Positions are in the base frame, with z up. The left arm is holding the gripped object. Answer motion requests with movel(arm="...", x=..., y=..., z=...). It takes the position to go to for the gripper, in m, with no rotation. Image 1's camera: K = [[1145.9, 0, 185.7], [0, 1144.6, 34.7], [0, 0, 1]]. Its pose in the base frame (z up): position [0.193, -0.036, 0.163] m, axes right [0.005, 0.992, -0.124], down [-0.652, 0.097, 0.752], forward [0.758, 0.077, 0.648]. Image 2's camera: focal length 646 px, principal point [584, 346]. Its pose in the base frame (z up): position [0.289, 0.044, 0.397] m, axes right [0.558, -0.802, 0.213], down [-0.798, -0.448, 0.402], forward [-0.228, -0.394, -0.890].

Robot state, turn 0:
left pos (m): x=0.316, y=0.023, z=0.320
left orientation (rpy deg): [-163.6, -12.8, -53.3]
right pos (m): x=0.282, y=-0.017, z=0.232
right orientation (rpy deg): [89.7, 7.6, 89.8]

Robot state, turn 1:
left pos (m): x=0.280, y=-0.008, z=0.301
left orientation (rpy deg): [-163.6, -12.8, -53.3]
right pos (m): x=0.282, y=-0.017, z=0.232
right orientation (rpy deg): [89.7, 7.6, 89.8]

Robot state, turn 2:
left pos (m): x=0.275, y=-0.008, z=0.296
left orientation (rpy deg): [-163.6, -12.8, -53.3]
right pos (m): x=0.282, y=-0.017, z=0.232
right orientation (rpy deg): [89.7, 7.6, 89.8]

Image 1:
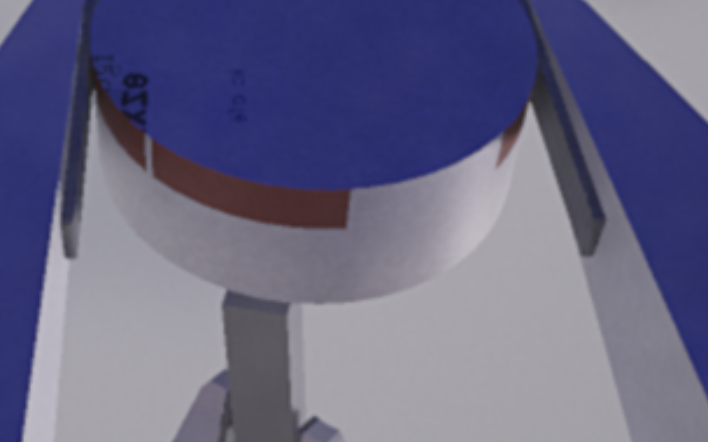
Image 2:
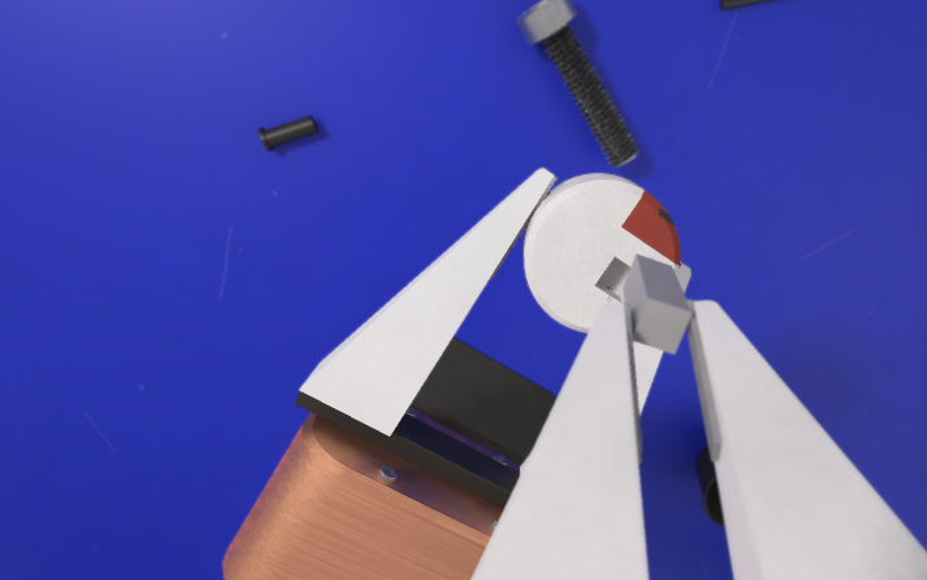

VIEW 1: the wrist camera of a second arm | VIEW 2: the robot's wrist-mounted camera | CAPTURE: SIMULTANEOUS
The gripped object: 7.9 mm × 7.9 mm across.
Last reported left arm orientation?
[-163.6, -12.8, -53.3]

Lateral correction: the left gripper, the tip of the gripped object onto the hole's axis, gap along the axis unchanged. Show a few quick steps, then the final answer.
Now at x=0.275, y=-0.008, z=0.296
Move by x=-0.008, y=-0.003, z=0.000
x: 0.275 - 0.008 = 0.267
y: -0.008 - 0.003 = -0.011
z: 0.296 + 0.000 = 0.296
Final answer: movel(arm="left", x=0.267, y=-0.011, z=0.296)

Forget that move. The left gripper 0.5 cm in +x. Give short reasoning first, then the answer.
Now at x=0.275, y=-0.008, z=0.296
Move by x=0.005, y=0.000, z=0.000
x: 0.275 + 0.005 = 0.280
y: -0.008 + 0.000 = -0.008
z: 0.296 + 0.000 = 0.296
Final answer: movel(arm="left", x=0.280, y=-0.008, z=0.296)

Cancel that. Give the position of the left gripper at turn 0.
x=0.316, y=0.023, z=0.320
